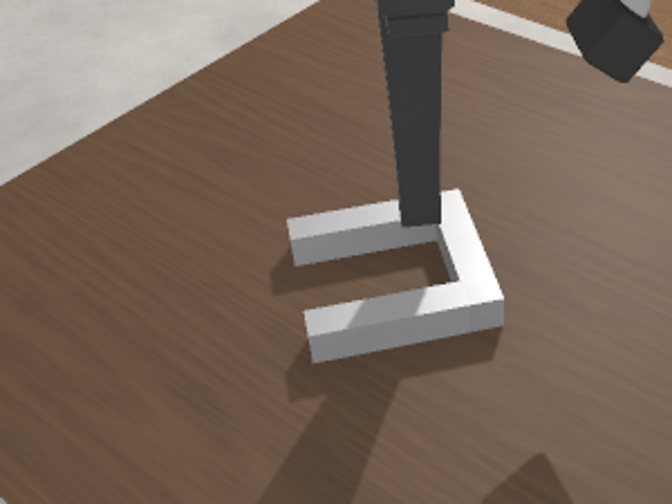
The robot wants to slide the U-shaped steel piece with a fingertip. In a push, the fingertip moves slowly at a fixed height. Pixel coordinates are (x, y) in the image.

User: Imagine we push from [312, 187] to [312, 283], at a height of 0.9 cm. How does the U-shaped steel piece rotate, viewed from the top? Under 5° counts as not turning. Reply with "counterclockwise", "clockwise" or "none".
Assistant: counterclockwise
